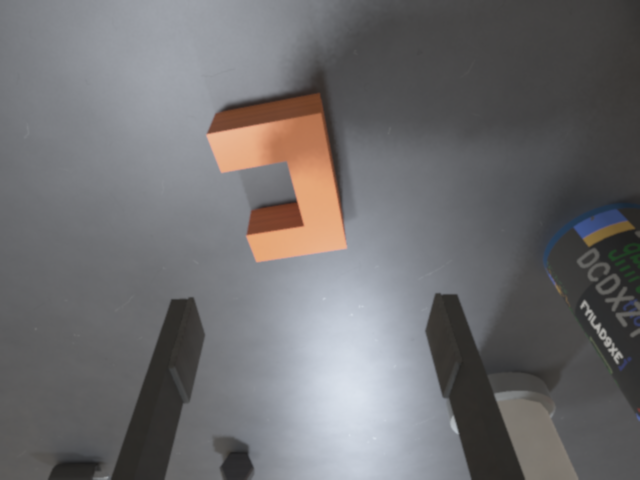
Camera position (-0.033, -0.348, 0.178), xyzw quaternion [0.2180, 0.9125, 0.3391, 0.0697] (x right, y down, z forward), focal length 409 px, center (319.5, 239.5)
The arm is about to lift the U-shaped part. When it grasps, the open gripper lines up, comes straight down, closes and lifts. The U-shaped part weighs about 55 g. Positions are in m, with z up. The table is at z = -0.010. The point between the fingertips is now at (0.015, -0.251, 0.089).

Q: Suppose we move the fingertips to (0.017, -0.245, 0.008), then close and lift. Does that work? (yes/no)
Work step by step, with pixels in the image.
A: Open fingertips: (236, 195) and (391, 193)
Their height above the table: 0.018 m
Way in: clear.
The fingers overlap it by 0.004 m from their tips.
Width at the pads: 0.022 m
Once gripped, the pads press on it head-on.
Weight: about 55 g
Center of mass: (293, 183), 0.012 m horizontally from the middle of where it's gripped
The pads can hold that.
Answer: yes

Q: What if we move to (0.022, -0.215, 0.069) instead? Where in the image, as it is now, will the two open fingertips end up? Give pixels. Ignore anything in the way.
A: (247, 331) and (427, 328)

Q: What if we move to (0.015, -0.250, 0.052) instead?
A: (220, 244) and (409, 241)

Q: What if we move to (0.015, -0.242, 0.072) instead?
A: (223, 293) and (424, 289)

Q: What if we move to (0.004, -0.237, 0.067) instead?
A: (255, 282) and (452, 279)

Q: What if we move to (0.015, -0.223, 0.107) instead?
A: (240, 402) and (463, 397)

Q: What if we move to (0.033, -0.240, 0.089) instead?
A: (177, 348) and (389, 344)

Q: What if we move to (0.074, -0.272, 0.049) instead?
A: (72, 253) and (256, 250)

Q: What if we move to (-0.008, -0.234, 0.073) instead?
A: (285, 289) and (489, 286)
